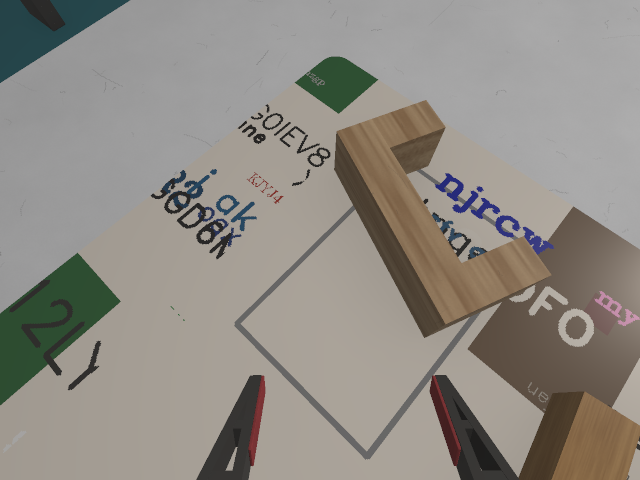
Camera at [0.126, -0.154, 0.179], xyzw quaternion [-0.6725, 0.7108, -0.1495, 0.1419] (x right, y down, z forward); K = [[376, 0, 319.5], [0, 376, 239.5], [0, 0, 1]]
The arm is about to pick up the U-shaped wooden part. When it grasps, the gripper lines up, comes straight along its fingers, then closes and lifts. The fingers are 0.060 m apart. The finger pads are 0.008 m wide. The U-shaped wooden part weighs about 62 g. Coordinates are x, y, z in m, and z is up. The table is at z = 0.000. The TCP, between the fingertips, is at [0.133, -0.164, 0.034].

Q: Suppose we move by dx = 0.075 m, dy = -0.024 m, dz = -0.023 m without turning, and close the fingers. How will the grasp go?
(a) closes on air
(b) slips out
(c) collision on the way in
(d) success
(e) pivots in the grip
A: c

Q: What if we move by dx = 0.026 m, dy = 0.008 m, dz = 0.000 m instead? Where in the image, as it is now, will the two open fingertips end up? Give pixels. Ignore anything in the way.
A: [244, 312] and [398, 312]

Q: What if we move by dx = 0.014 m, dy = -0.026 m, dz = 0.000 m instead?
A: [333, 340] and [491, 340]
